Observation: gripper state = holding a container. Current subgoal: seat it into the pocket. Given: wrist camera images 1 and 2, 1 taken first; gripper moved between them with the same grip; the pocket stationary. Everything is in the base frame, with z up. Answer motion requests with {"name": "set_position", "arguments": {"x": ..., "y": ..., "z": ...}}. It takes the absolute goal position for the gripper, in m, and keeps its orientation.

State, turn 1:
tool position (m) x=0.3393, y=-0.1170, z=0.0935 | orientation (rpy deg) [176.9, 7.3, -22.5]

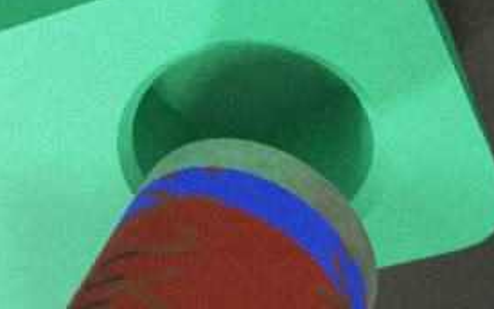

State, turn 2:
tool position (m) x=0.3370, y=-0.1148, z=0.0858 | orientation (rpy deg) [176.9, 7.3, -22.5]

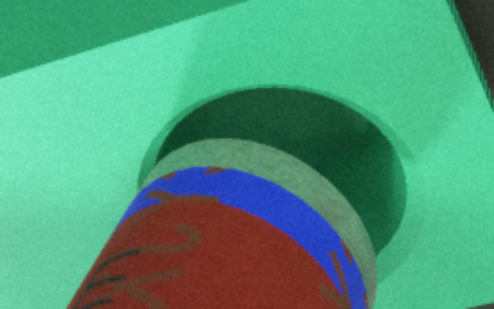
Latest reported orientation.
[176.9, 7.3, -22.5]

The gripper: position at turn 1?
x=0.3393, y=-0.1170, z=0.0935

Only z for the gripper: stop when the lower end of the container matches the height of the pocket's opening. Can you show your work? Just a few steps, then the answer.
Now at x=0.3370, y=-0.1148, z=0.0858
Move by x=0.0000, y=0.0000, z=-0.0073
x: 0.3370 + 0.0000 = 0.3370
y: -0.1148 + 0.0000 = -0.1148
z: 0.0858 - 0.0073 = 0.0785
So: {"name": "set_position", "arguments": {"x": 0.3370, "y": -0.1148, "z": 0.0785}}
